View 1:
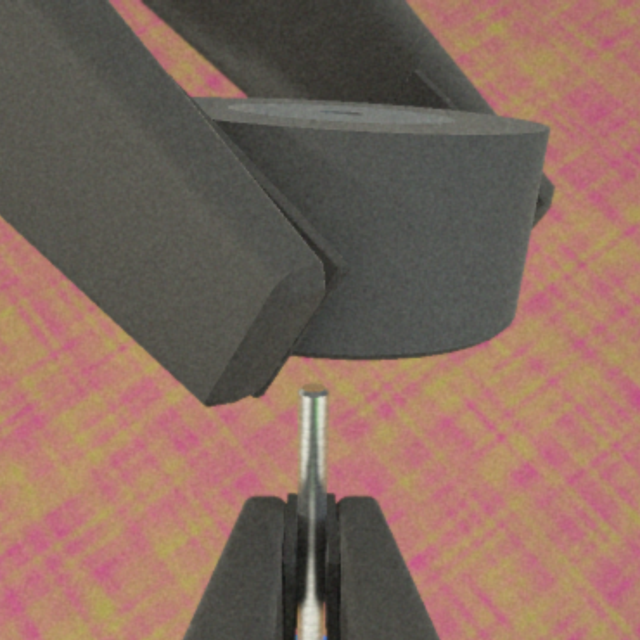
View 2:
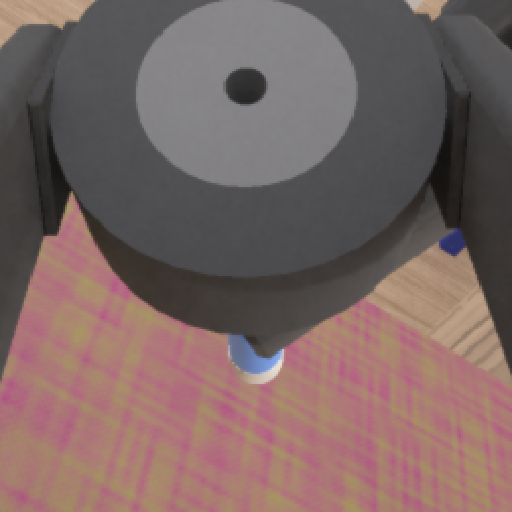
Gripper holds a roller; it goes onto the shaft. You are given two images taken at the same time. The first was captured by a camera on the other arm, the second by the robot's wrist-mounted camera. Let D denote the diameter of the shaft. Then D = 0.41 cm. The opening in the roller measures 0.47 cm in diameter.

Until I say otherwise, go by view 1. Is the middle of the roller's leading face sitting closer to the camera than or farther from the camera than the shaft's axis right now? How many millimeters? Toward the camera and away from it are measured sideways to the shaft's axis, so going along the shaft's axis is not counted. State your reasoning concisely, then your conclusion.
View 1: leading end at x=330, y=300, shaft at x=313, y=387
View 2: leading end at x=251, y=167, shaft at x=253, y=215
Let g be the gap along the axis, d the offset away from view 1's camera, and s the offset to the right in view 1
s ≈ 1.8 mm
In view 1 it looks 10.2 mm out along the axis: 0.93 g + 0.37 d = 10.2
In view 2 it looks -0.3 mm across the axis (right is positive): -0.82 d - 0.57 s = -0.3
Solving: g = 11.3 mm, d = -0.9 mm
Final answer: 0.9 mm closer
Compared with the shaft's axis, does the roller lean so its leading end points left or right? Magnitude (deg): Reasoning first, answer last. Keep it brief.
Leading end at x=330, y=300
10 mm back along its center line: x=335, y=210
If it were straight, that would be at x=332, y=210
The difference has a component of 3.5 px right
At about 9.0 px/mm, that's 3.5 / 9.0 = 0.4 mm
Its rear end leans asin(0.4 / 10) = 2° that way, so its leading end points left
Final answer: 2 degrees left
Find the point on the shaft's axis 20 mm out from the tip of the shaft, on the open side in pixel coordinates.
x=315, y=220
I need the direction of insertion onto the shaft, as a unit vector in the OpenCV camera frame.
[-0.01, 0.86, 0.52]
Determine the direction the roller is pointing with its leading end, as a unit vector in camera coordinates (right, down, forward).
[-0.05, 0.85, 0.52]
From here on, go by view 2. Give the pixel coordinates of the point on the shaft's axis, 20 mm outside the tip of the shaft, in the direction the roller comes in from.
x=253, y=151
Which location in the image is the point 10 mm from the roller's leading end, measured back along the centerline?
x=248, y=128
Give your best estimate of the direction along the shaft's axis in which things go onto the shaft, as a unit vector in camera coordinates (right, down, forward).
[0.03, 0.54, 0.84]
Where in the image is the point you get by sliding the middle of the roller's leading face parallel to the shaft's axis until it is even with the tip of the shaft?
x=251, y=202
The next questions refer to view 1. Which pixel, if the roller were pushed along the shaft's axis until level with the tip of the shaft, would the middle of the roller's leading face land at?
x=327, y=390
